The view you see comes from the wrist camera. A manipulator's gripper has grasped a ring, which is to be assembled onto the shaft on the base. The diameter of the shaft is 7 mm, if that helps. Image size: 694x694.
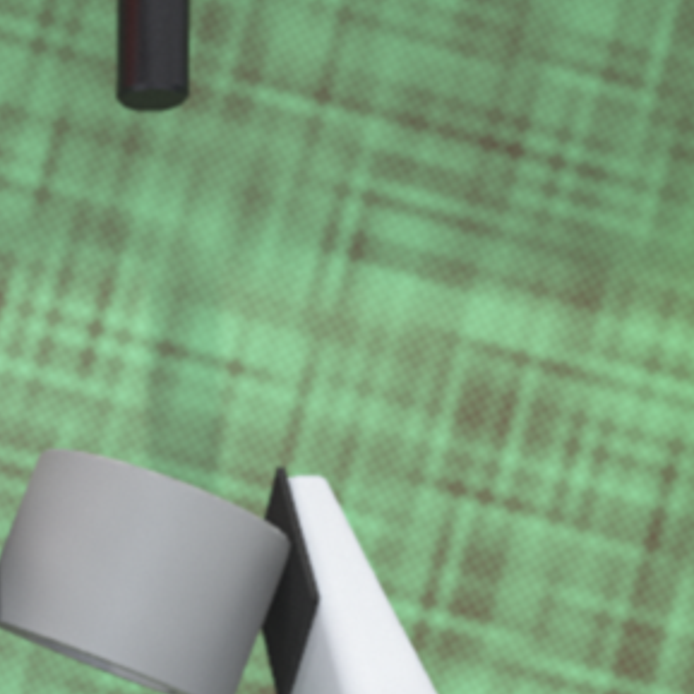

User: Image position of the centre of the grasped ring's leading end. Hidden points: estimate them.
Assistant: [164, 500]
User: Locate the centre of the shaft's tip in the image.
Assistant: [152, 100]
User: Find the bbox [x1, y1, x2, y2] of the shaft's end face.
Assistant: [120, 89, 184, 112]
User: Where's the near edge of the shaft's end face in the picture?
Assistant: [152, 89]
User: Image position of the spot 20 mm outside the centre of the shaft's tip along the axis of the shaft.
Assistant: [151, 309]
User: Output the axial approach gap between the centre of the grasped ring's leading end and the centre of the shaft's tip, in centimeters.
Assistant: 3.86
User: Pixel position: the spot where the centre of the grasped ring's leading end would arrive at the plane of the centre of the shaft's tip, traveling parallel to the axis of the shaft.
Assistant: [166, 75]
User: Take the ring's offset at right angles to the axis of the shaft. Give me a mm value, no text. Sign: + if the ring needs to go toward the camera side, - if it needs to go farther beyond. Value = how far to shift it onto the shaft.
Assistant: -6.1
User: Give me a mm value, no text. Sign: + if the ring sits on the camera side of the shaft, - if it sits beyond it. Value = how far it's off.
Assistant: 6.1
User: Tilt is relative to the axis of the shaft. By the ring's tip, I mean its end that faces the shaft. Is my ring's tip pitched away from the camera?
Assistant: Yes.
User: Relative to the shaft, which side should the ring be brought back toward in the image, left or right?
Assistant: Left
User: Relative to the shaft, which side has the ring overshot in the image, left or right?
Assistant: Right
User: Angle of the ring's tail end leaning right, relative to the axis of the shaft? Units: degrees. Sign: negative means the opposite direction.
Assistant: -20
